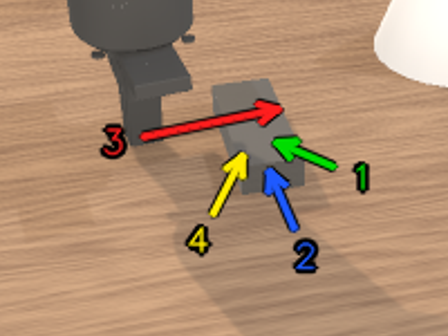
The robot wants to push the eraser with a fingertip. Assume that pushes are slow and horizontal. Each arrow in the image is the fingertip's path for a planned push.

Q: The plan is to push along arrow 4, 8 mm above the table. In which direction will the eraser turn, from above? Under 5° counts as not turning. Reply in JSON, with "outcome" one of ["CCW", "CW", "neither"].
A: {"outcome": "CCW"}
